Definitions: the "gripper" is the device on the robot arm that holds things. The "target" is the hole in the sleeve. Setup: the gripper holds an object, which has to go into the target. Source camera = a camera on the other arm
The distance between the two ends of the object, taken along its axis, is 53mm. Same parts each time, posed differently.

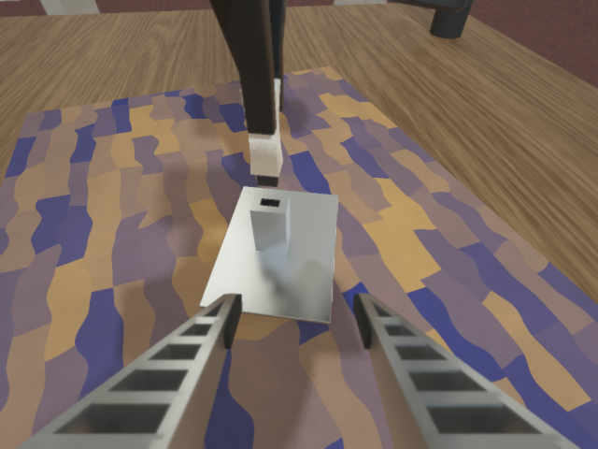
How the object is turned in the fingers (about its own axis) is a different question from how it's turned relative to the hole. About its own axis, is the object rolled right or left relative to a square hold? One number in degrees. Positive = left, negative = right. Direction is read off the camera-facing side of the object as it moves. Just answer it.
0.0
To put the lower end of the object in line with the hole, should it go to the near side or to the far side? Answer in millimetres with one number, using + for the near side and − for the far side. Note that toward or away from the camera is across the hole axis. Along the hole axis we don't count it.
0
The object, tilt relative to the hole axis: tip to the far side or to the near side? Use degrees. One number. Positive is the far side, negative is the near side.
0.0
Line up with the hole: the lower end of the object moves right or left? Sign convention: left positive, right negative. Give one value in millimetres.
0
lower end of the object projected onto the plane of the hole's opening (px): (270, 202)
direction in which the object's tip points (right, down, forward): [-0.01, 0.66, 0.75]

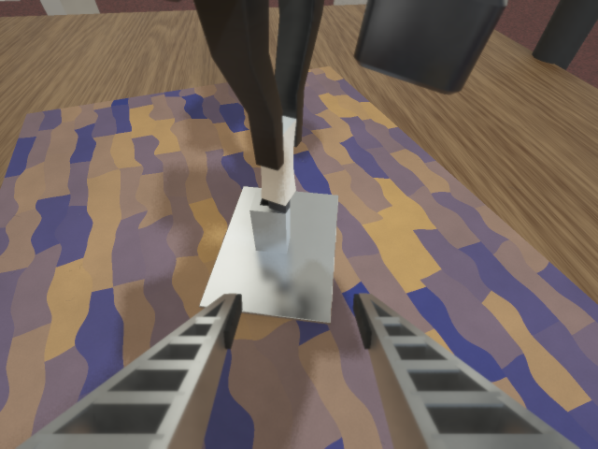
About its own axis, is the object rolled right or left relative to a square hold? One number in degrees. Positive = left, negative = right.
0.0
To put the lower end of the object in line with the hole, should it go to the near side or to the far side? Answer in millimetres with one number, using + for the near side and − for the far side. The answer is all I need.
-5
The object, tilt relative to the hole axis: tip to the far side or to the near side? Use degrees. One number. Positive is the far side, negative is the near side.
0.0
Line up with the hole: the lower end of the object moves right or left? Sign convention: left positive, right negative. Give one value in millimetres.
5
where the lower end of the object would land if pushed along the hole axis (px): (279, 208)
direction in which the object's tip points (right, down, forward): [-0.01, 0.66, 0.75]

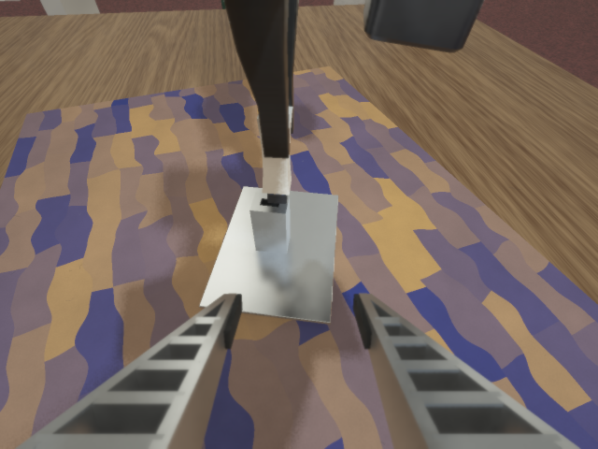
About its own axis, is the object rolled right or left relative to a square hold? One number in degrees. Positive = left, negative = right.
0.0
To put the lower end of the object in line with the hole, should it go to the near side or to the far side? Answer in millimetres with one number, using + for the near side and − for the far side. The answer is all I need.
-1
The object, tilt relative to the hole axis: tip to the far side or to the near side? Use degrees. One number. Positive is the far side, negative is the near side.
-1.1
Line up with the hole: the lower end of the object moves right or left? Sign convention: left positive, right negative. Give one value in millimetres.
4
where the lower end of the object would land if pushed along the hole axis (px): (277, 203)
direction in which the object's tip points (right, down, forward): [-0.03, 0.68, 0.74]

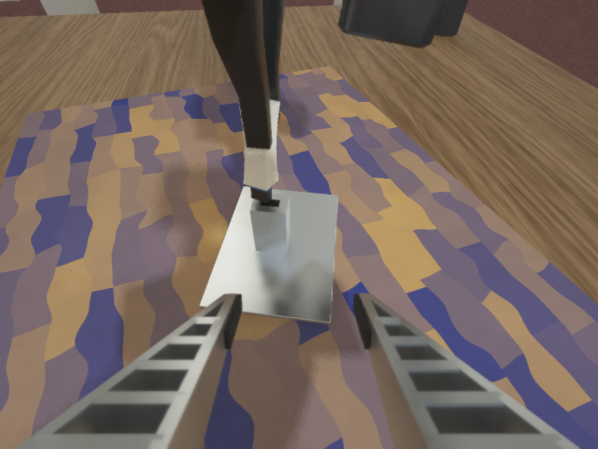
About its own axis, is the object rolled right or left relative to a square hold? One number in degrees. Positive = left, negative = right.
18.7
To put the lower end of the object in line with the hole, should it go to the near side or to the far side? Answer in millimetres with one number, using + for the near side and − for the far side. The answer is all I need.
1
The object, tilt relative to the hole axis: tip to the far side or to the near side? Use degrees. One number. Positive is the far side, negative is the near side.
-11.3
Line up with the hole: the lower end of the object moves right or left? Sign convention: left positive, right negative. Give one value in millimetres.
-5
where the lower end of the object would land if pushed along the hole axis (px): (261, 201)
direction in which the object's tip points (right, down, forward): [-0.05, 0.80, 0.60]

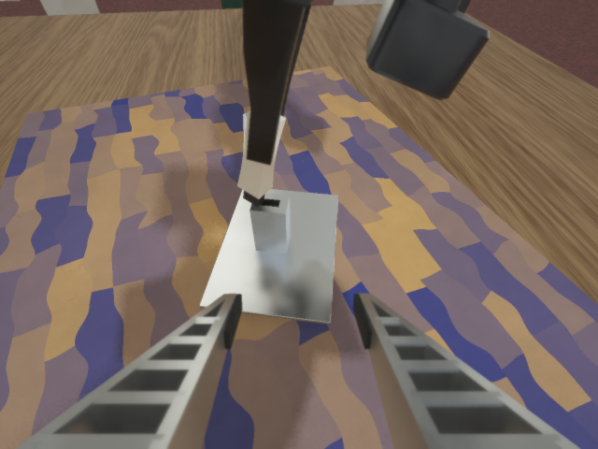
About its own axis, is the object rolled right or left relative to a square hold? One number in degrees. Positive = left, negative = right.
24.1
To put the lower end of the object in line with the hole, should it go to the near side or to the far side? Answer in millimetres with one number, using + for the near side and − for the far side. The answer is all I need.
2
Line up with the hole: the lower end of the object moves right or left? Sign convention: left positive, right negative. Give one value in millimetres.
-9
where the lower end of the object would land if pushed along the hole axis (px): (253, 202)
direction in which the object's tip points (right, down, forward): [-0.21, 0.65, 0.73]
